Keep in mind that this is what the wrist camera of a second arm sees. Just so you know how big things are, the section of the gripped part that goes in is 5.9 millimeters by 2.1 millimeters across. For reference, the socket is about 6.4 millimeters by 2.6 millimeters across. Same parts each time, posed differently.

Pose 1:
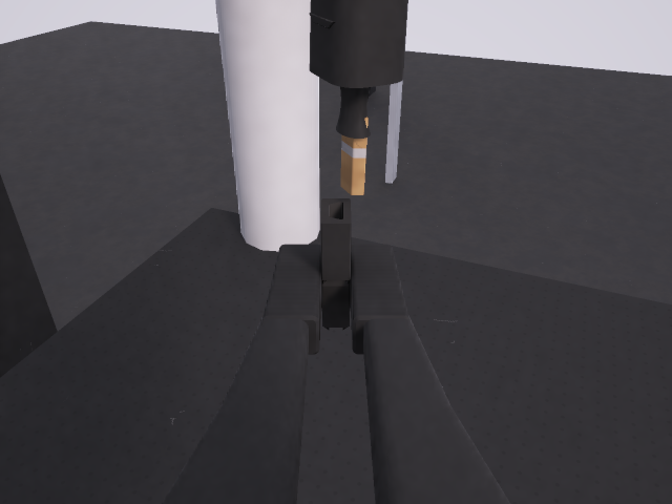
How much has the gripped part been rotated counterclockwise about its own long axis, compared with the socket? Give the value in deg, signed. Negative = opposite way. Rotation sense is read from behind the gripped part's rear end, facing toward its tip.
+28
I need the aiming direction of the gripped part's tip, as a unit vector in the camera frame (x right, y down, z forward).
[-0.02, 0.84, 0.54]

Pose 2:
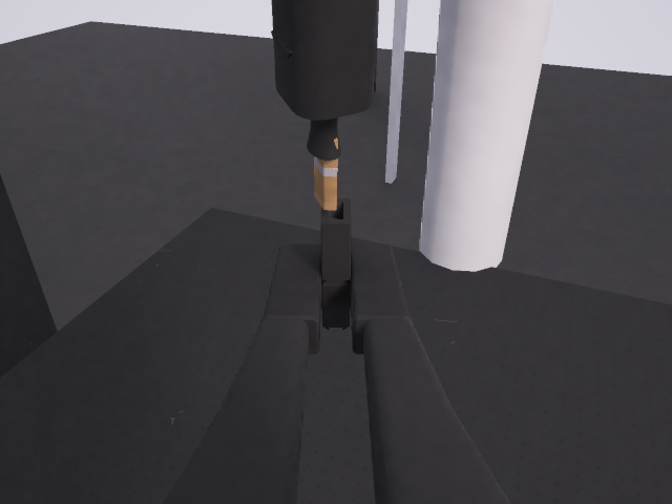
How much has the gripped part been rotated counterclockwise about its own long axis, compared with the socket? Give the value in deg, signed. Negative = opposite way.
+24
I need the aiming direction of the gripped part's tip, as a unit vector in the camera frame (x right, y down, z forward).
[-0.01, 0.72, 0.69]

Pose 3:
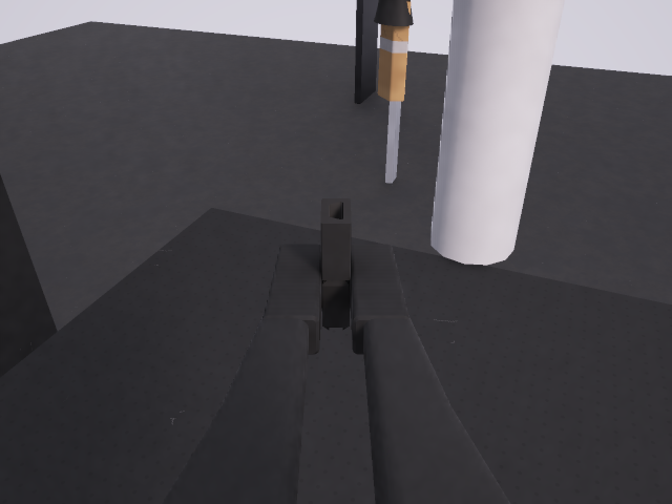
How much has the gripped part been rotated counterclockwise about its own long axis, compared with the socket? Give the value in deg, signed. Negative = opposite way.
+23
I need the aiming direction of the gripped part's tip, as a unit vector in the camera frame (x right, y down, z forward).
[-0.01, 0.86, 0.51]

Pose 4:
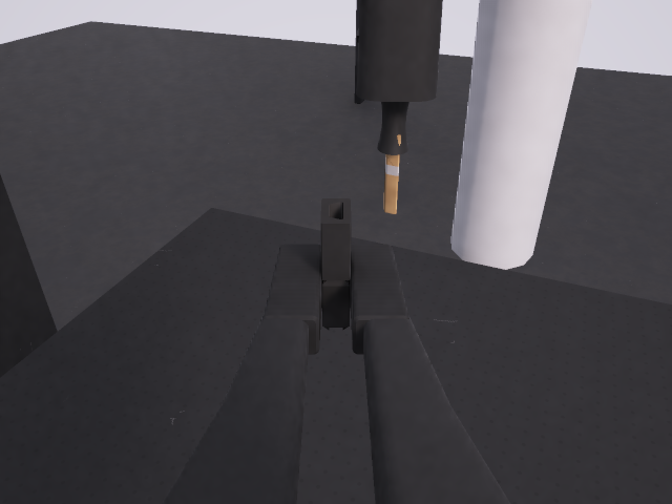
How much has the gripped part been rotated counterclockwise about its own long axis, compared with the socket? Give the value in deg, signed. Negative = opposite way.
-3
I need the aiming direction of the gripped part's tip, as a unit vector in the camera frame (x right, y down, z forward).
[0.00, 0.87, 0.49]

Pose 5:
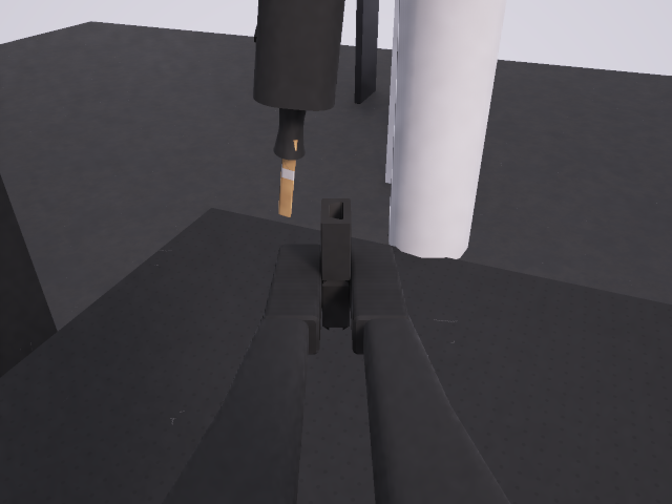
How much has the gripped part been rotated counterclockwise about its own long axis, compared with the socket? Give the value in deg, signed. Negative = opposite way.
+4
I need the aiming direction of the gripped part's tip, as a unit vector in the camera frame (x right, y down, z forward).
[-0.12, 0.83, 0.54]

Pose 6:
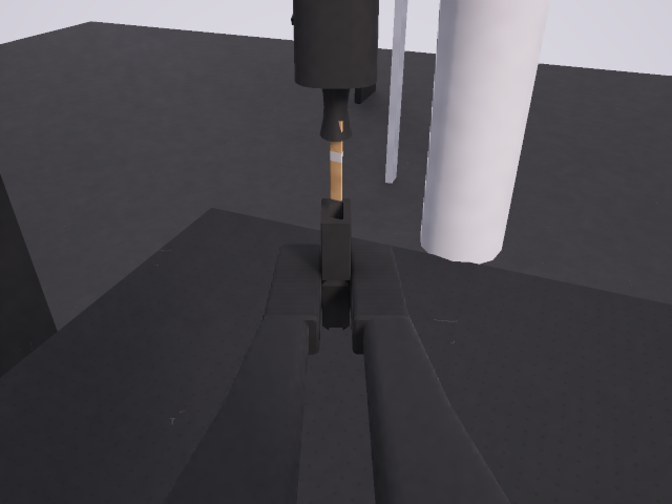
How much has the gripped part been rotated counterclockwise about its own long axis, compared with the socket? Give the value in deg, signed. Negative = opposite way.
0
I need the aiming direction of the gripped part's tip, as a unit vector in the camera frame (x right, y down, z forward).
[0.00, 0.84, 0.55]

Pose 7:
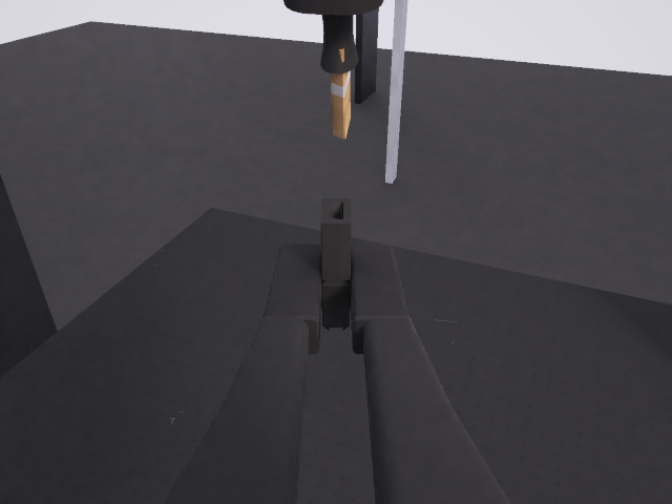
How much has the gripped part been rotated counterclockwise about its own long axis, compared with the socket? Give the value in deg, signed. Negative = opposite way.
-9
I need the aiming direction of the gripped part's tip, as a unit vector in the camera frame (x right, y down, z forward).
[0.03, 0.69, 0.72]

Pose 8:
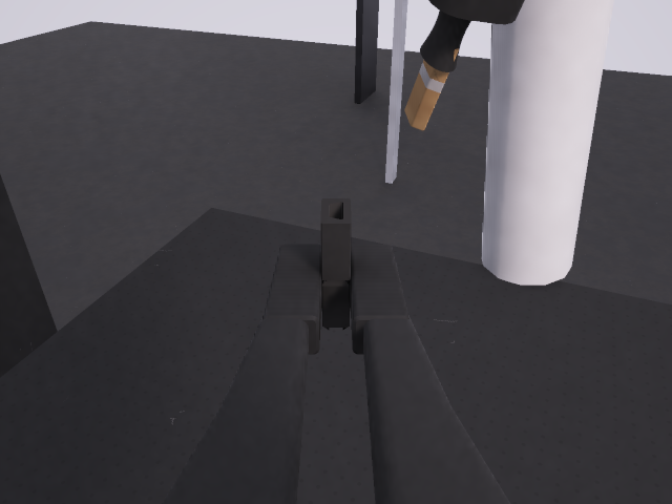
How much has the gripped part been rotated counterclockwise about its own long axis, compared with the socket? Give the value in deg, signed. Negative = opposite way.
+11
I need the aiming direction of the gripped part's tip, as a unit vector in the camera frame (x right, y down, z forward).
[-0.22, 0.62, 0.75]
